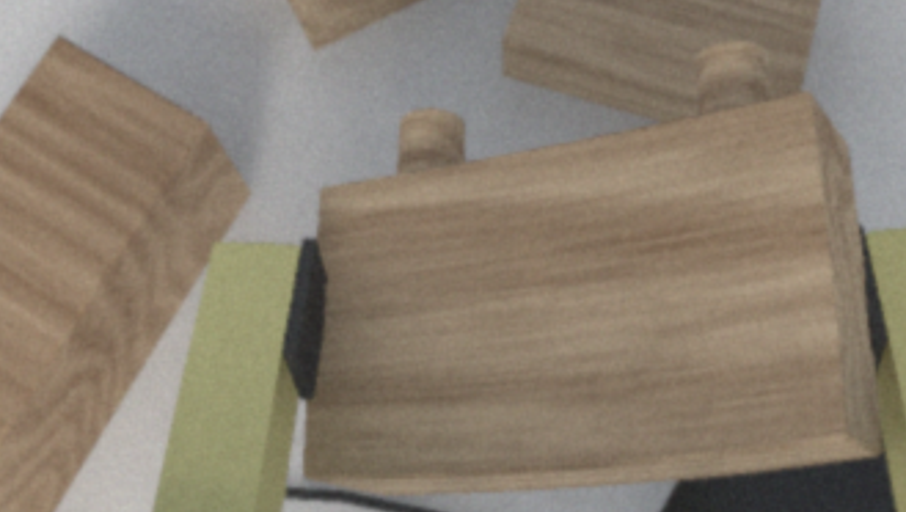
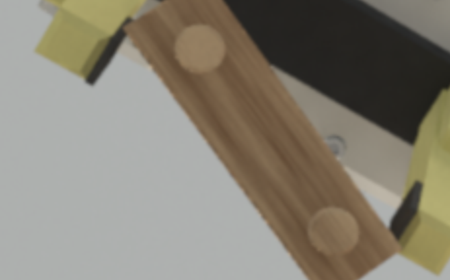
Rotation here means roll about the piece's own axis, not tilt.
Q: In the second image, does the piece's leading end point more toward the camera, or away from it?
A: Toward

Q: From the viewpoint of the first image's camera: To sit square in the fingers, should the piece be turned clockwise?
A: Yes

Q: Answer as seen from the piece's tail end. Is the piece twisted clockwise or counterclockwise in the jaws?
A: Counterclockwise

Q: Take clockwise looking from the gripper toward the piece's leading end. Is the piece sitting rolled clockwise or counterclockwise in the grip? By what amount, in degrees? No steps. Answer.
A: 24.7° counterclockwise

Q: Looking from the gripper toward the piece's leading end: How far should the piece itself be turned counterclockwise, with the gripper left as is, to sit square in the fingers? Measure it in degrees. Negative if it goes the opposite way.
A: -24.7
